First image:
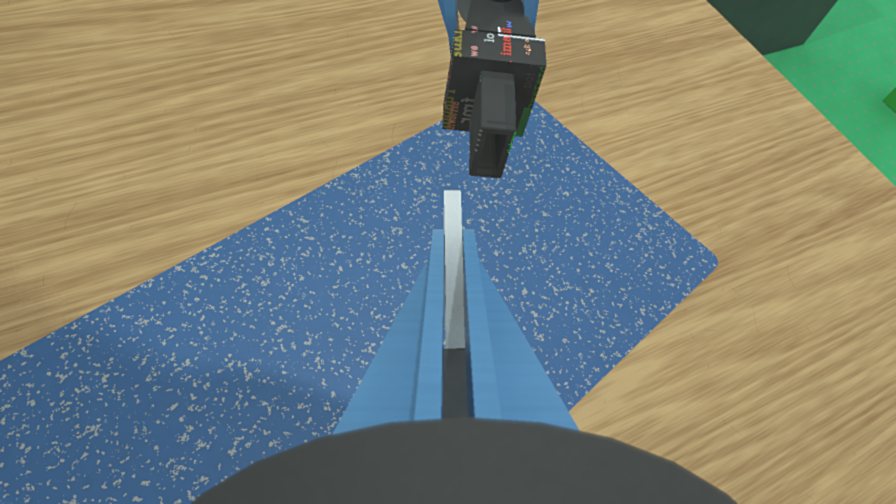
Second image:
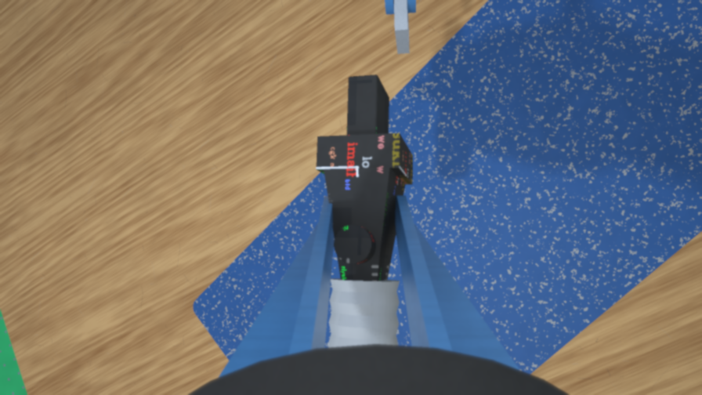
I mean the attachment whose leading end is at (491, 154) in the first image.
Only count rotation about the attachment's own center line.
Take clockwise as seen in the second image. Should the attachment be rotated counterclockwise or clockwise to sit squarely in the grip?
clockwise

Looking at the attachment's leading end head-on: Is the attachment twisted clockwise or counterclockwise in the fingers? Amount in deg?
clockwise, 13 degrees

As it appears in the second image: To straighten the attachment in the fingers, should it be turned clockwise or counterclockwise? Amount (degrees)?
clockwise, 13 degrees
